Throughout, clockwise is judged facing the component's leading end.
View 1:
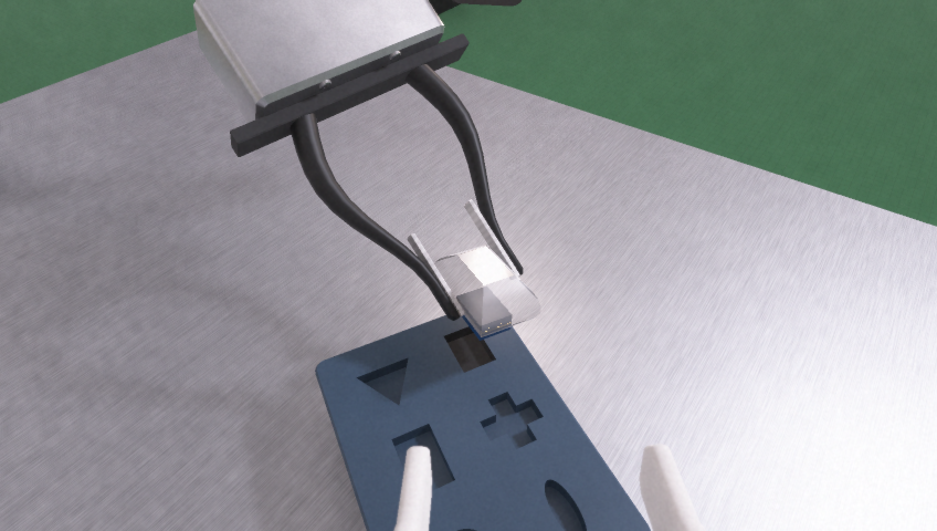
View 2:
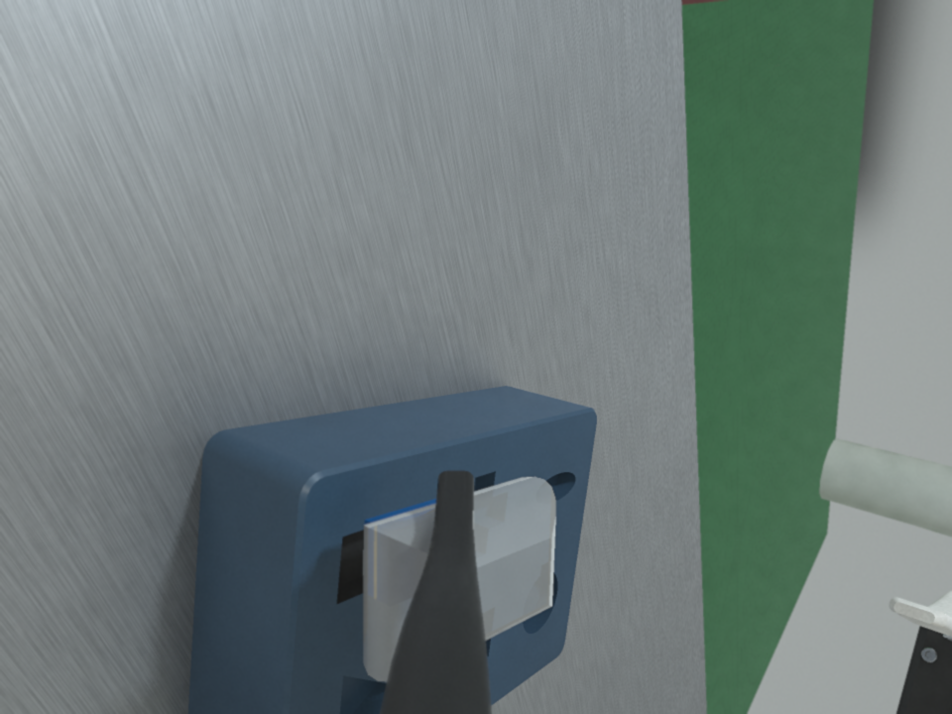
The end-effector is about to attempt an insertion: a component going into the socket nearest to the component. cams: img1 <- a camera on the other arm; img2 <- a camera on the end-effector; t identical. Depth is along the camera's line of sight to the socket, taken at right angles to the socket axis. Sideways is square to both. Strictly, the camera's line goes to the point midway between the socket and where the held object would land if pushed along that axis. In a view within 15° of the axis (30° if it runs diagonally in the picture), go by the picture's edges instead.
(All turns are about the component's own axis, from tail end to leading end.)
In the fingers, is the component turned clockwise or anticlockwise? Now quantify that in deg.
anticlockwise, 11°
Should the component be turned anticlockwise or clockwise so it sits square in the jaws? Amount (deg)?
clockwise, 11°
